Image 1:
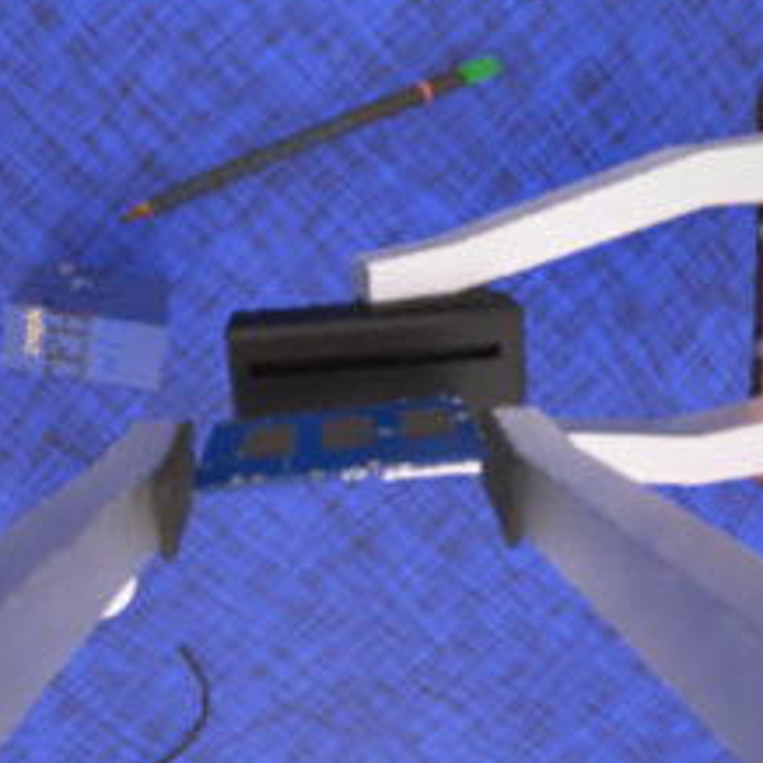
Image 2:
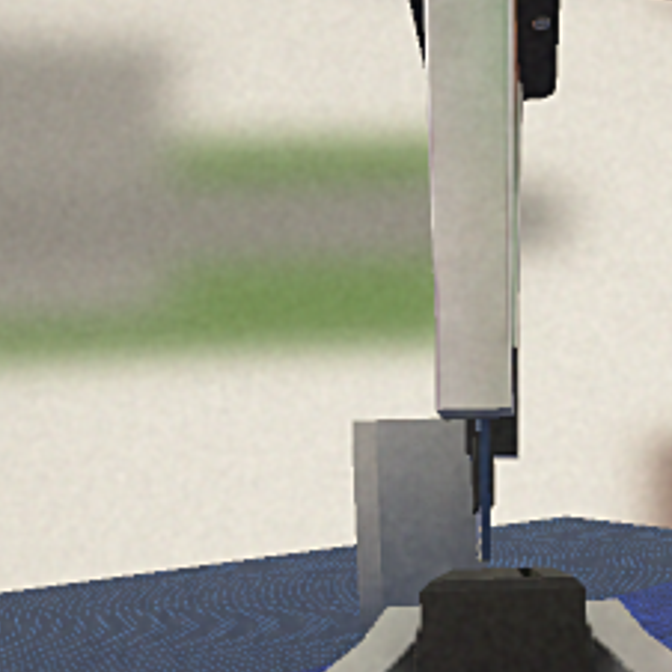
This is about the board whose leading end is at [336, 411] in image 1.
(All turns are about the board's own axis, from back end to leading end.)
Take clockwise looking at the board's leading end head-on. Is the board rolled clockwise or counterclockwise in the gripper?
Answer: Clockwise
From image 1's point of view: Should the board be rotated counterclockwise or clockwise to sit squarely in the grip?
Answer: Clockwise
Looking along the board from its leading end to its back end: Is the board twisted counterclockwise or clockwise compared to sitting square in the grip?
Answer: Clockwise
